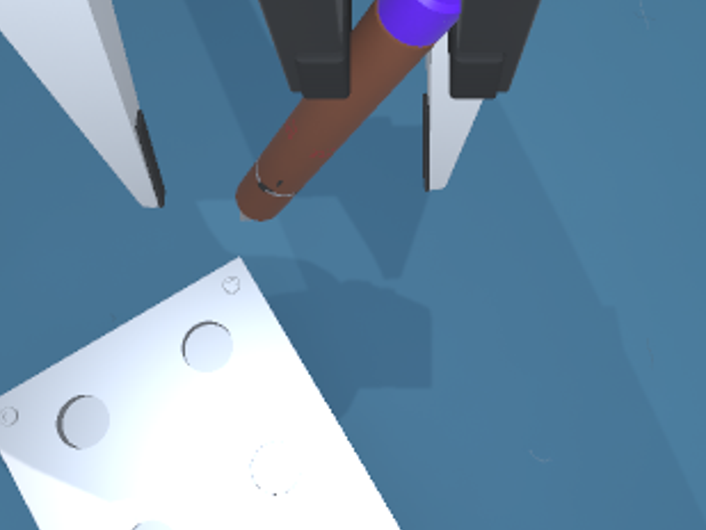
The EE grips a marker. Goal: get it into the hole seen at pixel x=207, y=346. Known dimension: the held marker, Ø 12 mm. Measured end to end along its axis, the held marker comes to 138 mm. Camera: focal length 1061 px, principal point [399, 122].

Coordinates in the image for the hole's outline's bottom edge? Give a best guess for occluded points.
[206, 372]
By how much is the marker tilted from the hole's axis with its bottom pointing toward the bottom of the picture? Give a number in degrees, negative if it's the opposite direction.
+4
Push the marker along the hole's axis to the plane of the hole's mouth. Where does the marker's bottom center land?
[243, 222]
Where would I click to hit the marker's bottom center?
[242, 218]
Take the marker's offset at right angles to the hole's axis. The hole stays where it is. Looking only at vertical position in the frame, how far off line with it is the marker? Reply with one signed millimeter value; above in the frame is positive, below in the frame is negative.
+32.3 mm
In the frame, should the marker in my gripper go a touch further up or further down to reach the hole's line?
down
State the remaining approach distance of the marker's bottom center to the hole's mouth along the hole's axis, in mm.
Unclear when looking along the axis: roughly 2 to 31 mm. A side view would help.
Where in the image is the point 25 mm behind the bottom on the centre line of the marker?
[264, 191]
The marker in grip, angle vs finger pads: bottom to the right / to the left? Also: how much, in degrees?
20 degrees left
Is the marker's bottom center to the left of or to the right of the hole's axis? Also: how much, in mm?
7.6 mm right
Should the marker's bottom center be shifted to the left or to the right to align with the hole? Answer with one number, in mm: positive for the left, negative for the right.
+7.6
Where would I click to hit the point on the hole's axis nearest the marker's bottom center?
[206, 344]
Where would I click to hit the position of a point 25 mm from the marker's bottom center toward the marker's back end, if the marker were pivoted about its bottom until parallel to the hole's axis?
[238, 197]
